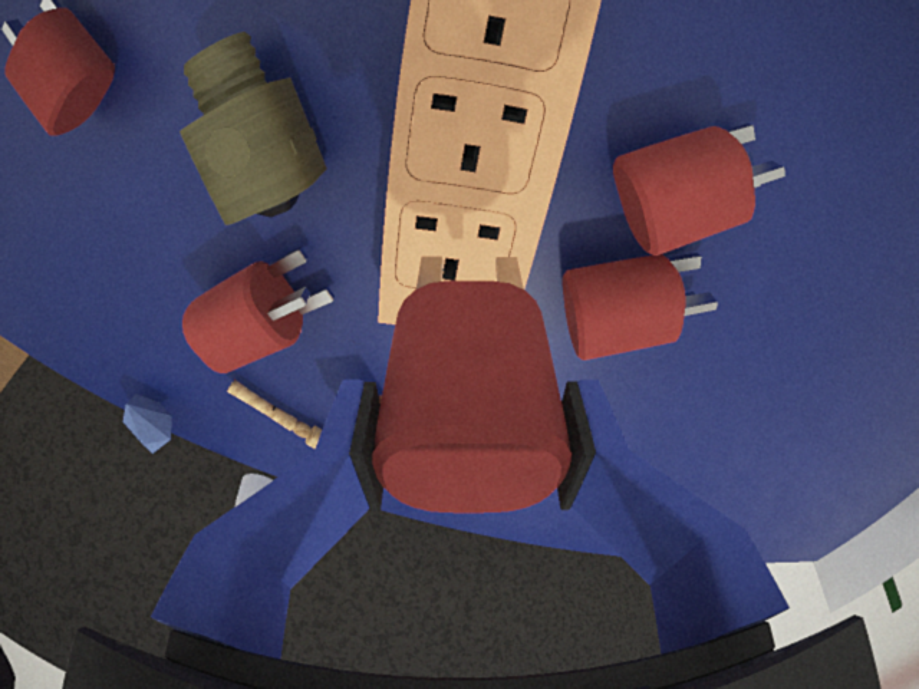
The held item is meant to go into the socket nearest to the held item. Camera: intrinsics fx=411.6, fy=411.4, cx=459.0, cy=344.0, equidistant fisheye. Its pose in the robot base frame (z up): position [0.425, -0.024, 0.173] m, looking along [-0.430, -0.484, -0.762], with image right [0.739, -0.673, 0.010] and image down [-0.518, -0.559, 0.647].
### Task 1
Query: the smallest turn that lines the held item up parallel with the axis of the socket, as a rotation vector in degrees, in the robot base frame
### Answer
[-1, 2, 0]
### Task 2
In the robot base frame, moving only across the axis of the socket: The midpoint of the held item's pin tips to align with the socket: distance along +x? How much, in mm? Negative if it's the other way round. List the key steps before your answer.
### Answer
Move right ≈ -4.7 mm, along [0.76, -0.66, 0.00]
Move to the far side ≈ -0.6 mm, along [-0.66, -0.76, 0.00]
x: -4.7 × 0.76 + -0.6 × -0.66 = -3.2 mm
=> -3.2
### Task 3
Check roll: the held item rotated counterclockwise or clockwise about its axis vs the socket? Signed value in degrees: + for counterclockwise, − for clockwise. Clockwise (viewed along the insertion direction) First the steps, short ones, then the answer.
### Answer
Across its tip, its midline runs from [423, 287] to [513, 287]
Matched to the socket, that would run from [423, 281] to [512, 293]
So it's rolled about 9° counterclockwise
=> 9
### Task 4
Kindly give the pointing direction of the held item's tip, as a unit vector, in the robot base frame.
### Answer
[0.04, 0.02, -1.00]
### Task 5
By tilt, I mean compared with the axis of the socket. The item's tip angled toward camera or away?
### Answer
toward
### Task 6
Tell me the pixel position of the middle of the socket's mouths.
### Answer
[453, 251]
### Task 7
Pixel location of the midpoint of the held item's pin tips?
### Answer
[468, 287]
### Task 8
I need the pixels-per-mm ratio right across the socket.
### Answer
2.8
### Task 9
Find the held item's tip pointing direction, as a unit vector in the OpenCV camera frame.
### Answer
[0.01, -0.68, 0.74]
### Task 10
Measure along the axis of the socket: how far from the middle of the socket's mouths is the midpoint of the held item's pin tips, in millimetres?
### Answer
23.3 mm
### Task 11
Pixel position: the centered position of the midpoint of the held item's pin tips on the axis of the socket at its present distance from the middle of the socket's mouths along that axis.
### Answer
[453, 286]
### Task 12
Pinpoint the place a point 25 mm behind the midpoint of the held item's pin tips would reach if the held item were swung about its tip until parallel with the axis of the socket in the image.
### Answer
[471, 338]
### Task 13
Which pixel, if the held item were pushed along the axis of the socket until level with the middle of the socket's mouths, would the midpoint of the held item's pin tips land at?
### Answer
[466, 252]
